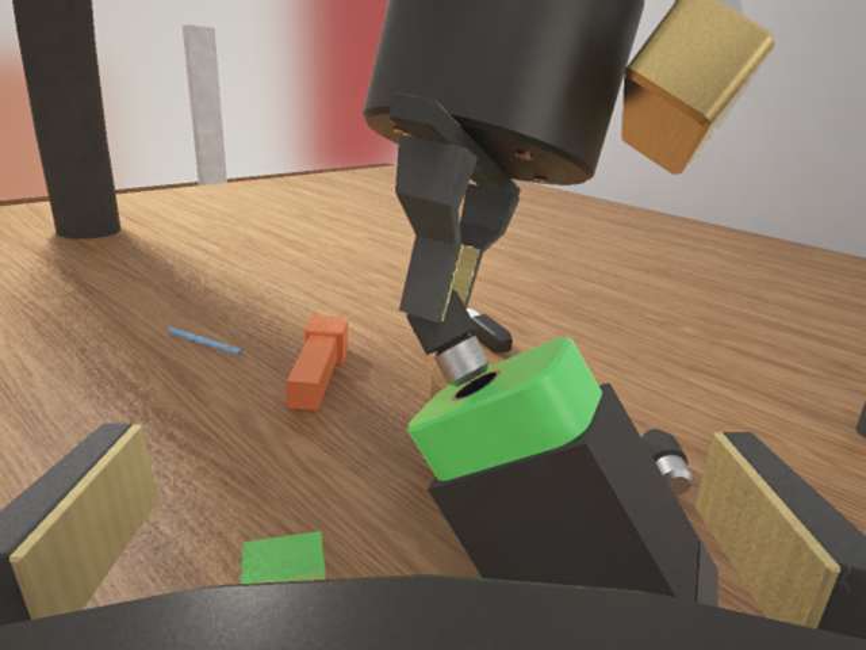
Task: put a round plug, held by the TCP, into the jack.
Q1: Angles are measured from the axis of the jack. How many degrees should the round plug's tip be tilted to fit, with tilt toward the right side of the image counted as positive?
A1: 2°
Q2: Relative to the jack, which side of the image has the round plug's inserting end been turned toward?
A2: Left
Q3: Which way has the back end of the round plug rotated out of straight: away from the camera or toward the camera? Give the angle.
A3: Away from the camera, 11°
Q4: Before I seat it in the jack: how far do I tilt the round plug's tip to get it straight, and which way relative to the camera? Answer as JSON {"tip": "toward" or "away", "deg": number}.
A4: {"tip": "away", "deg": 11}
